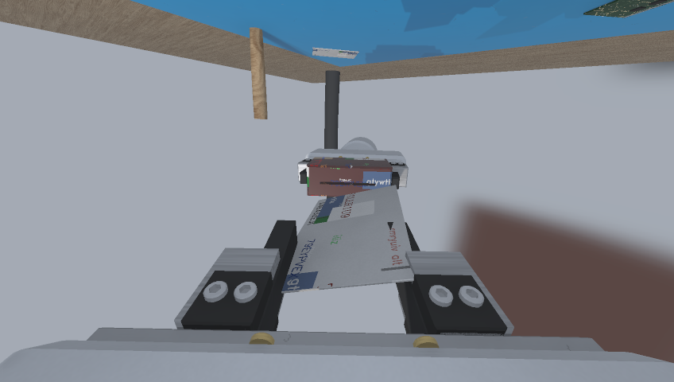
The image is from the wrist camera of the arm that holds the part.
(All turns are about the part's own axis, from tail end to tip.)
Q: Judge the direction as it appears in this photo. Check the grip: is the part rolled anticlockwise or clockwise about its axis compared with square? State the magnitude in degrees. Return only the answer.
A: anticlockwise, 16°
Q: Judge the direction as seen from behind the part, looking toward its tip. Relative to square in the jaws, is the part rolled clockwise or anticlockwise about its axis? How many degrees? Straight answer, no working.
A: anticlockwise, 16°
